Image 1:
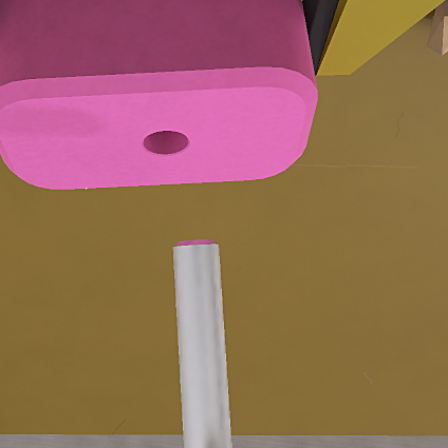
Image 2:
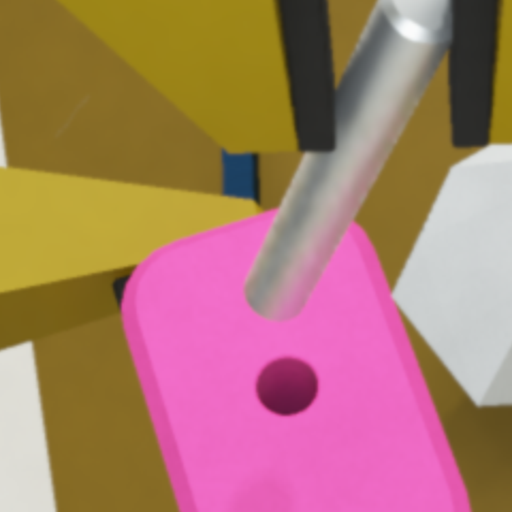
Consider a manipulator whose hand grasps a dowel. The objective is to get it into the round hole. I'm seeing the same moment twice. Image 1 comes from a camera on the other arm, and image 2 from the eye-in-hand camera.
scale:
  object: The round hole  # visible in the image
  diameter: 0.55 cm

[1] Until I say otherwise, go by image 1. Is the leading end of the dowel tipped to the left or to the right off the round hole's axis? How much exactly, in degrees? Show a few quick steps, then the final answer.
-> Leading end at (195, 240)
20 mm back along its center line: (206, 422)
If it were straight, that would be at (206, 423)
The difference has a component of 1.1 px to the right
At about 9.52 px/mm, that's 1.1 / 9.52 = 0.1 mm
Its rear end leans asin(0.1 / 20) = 0° that way
=> 0 degrees
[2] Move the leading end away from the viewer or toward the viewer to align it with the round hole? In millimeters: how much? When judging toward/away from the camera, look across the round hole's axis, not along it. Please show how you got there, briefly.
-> Image 1: leading end at (195, 240), round hole at (165, 143)
Image 2: leading end at (273, 296), round hole at (287, 385)
Let g be the gap along the axis, d the offset away from image 1's camera, and s the offset to the right in image 1
s ≈ 2.9 mm
In image 1 it looks 11.2 mm out along the axis: 0.85 g + 0.53 d - 0.01 s = 11.2
In image 2 it looks 0.6 mm across the axis (right is positive): 1.0 d - 0.09 s = 0.6
Solving: g = 12.7 mm, d = 0.9 mm
=> toward, 0.9 mm
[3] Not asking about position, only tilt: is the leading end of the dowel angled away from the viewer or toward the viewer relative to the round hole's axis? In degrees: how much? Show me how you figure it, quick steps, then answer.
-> If it were straight, the dowel would be seen about 66° from end-on
It's seen about 87° from end-on
Its rear end leans 87 - 66 = 21° away from the viewer, so its leading end points toward the viewer
=> toward, 21 degrees
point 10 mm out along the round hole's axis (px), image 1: (169, 217)
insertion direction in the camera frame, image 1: [-0.03, -0.87, 0.49]
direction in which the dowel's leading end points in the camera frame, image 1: [-0.05, -0.99, 0.15]
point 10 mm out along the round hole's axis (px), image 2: (276, 343)
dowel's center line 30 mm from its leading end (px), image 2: (391, 66)
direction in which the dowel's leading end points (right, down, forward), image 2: [-0.34, 0.45, 0.83]
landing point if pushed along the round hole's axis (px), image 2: (286, 354)
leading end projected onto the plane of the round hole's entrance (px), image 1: (189, 146)
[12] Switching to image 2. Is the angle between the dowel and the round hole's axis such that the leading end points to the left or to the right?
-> left
